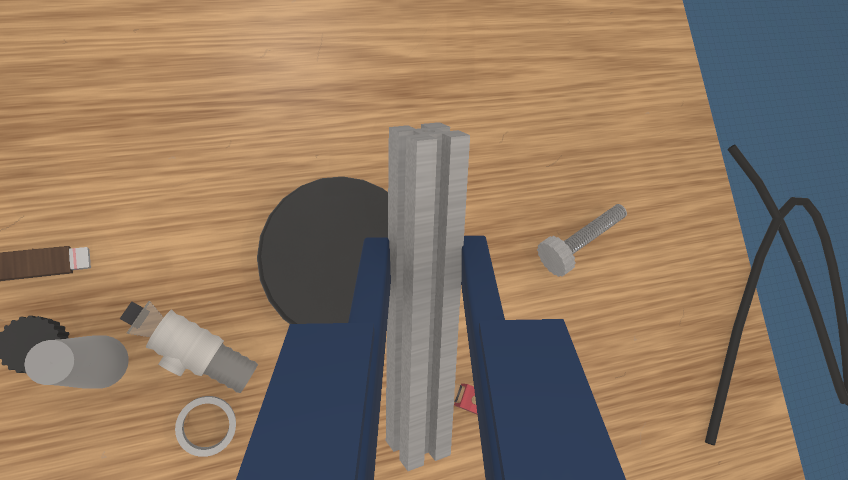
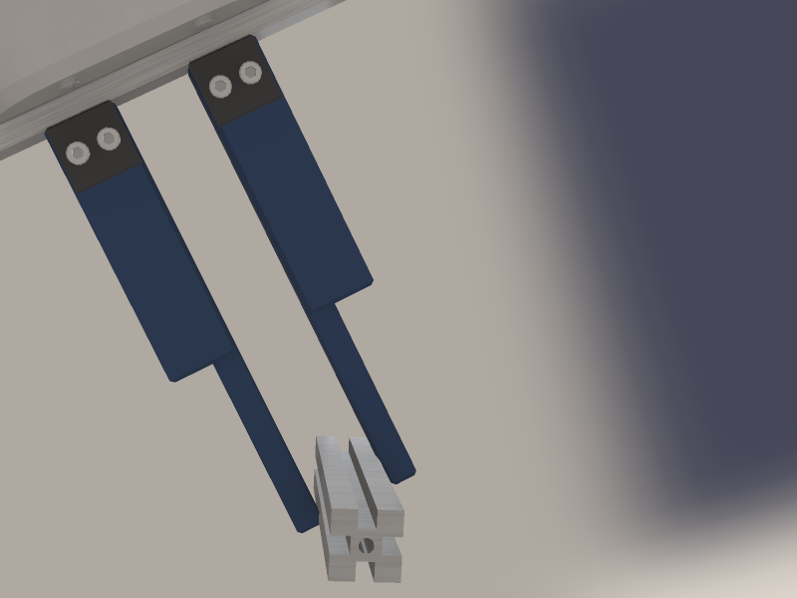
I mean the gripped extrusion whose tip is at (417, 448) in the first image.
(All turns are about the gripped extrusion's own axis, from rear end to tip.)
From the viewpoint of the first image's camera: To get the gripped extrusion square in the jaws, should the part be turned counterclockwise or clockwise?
Clockwise
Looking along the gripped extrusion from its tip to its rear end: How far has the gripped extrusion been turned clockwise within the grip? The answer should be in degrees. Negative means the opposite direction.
29
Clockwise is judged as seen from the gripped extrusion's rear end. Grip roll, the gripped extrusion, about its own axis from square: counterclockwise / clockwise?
Counterclockwise
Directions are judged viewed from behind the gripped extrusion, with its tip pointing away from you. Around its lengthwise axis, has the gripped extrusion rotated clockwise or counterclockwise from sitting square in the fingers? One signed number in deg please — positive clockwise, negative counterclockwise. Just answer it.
-29
